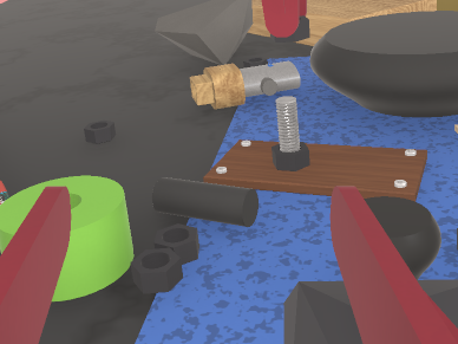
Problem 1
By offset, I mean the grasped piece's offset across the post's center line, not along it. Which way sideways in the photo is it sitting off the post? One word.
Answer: right
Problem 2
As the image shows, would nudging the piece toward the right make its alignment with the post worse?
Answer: Yes
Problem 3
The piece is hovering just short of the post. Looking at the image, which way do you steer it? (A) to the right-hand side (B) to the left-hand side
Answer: B
